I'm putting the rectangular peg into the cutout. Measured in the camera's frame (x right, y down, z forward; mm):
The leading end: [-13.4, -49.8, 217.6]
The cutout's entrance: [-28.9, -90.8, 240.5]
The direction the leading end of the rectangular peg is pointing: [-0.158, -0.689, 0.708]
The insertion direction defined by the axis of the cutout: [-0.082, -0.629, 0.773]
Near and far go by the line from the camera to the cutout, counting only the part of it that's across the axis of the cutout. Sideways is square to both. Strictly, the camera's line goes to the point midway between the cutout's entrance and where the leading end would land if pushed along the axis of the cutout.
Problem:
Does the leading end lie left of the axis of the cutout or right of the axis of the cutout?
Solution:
Right
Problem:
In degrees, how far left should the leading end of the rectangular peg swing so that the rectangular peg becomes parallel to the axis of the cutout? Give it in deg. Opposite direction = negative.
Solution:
-5
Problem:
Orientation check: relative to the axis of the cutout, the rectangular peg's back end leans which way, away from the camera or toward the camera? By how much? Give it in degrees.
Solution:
Away, 5°
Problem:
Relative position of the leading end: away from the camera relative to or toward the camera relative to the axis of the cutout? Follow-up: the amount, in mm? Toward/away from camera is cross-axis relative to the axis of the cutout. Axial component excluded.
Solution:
Away, 16.9 mm
